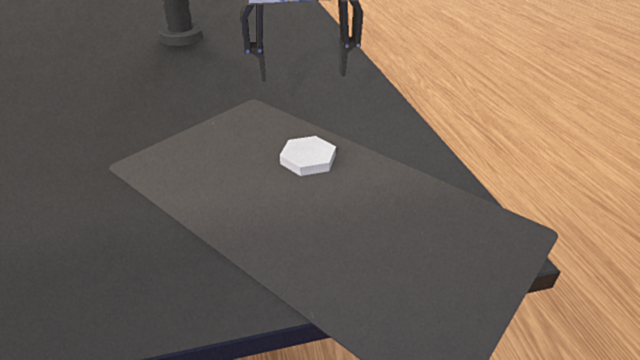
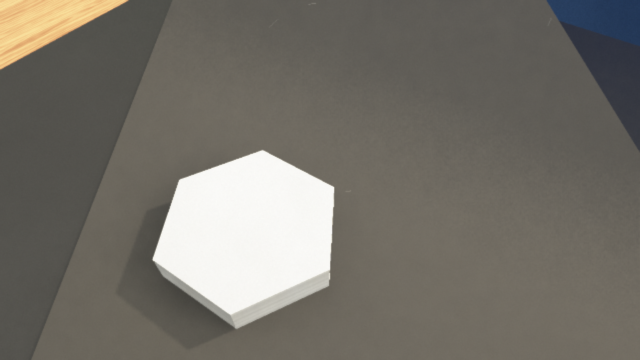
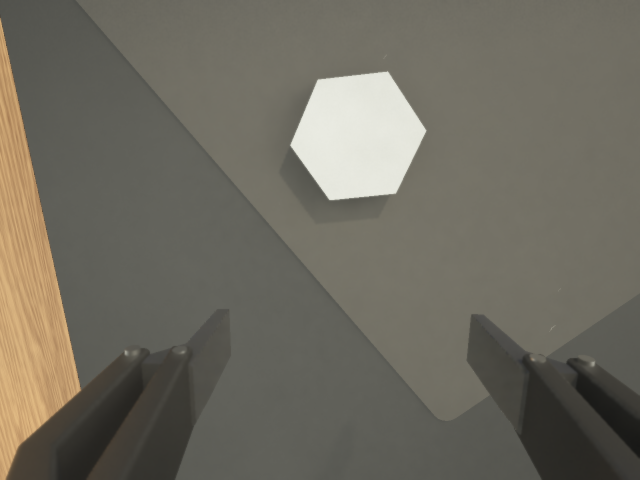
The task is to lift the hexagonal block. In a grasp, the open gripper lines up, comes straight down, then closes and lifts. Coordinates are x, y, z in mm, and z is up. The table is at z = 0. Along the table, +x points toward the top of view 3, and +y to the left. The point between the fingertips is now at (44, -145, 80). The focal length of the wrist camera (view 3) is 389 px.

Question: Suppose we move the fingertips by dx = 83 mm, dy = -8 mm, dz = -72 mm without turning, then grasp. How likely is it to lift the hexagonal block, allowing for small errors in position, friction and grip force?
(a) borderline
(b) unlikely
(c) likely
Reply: c

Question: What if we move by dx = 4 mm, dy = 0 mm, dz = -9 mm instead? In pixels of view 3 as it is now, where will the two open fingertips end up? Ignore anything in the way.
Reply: (234, 316) and (462, 321)

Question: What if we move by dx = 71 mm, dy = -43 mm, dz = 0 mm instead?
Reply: (331, 165) and (595, 169)
